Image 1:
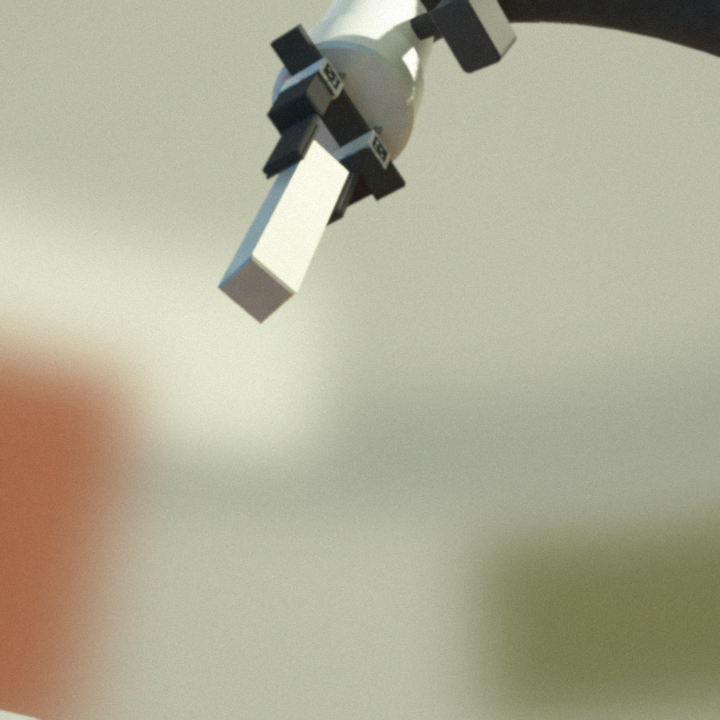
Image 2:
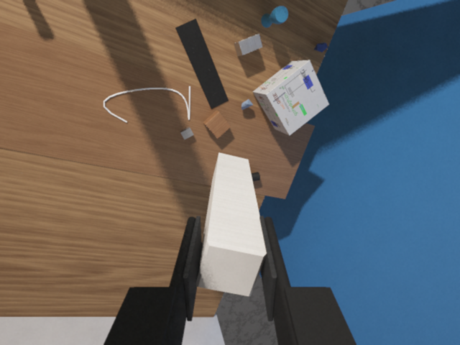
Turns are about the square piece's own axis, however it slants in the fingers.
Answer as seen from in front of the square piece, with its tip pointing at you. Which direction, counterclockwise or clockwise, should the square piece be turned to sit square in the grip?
Clockwise
